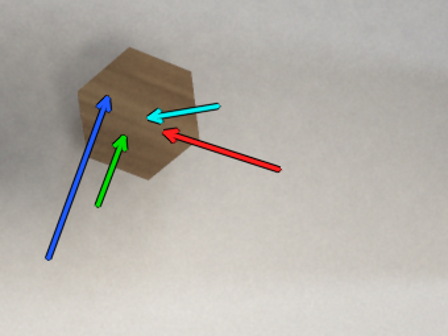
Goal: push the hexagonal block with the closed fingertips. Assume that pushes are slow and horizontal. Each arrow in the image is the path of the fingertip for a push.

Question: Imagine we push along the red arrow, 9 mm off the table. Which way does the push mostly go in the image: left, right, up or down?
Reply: left

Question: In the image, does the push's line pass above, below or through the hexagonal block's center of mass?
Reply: Through it

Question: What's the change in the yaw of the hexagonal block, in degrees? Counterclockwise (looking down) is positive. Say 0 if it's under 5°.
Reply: 0
